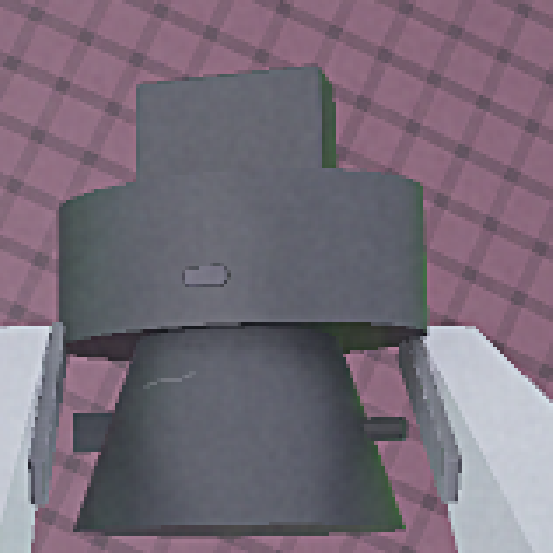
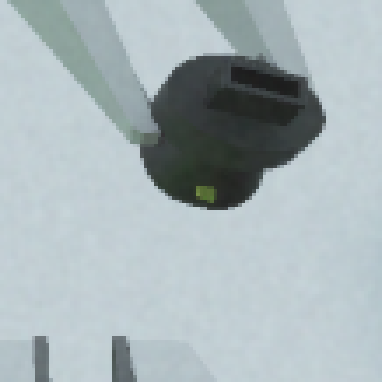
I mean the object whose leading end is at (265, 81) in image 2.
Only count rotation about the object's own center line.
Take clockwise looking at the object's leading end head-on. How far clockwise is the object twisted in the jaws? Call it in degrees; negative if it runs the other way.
18.4
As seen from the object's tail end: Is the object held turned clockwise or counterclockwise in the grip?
Counterclockwise
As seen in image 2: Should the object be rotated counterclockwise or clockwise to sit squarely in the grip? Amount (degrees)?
18.4 degrees counterclockwise
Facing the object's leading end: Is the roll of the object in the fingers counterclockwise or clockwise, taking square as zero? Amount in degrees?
18.4 degrees clockwise
